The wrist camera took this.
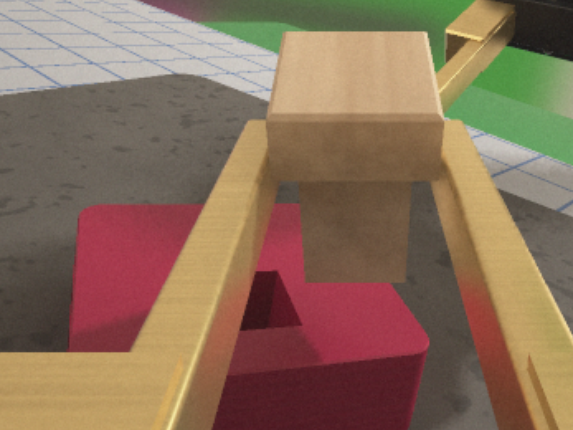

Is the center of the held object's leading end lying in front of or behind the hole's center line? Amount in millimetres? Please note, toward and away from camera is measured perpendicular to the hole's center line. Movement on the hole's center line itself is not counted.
4.7 mm behind
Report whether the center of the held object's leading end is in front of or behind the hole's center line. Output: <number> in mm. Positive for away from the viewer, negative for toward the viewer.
4.7
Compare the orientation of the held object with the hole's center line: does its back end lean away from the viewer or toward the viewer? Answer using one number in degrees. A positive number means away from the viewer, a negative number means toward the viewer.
-20.7
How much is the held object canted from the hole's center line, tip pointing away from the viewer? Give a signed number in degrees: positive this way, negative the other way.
20.7
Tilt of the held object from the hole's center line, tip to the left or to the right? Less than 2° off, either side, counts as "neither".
Right
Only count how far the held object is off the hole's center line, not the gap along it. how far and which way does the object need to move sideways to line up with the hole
24.2 mm left
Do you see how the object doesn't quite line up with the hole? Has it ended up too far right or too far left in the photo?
It's ended up too far right.
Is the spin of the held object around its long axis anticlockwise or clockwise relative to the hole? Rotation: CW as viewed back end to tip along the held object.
Clockwise
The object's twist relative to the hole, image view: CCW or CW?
CW
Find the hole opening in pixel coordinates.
(243, 299)
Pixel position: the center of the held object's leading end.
(355, 247)
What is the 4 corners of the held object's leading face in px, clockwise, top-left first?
(315, 216), (394, 216), (399, 282), (310, 282)
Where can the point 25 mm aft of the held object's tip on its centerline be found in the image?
(355, 169)
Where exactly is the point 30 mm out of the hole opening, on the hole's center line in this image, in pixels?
(262, 183)
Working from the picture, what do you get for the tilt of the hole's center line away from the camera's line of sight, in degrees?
56.3
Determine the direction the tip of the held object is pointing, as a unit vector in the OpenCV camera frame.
[0.00, 0.84, 0.55]
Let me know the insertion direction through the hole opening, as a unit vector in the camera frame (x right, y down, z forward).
[-0.18, 0.96, 0.22]
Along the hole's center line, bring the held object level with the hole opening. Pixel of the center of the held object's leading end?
(343, 304)
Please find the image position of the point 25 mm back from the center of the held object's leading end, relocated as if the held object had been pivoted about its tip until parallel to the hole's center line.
(374, 151)
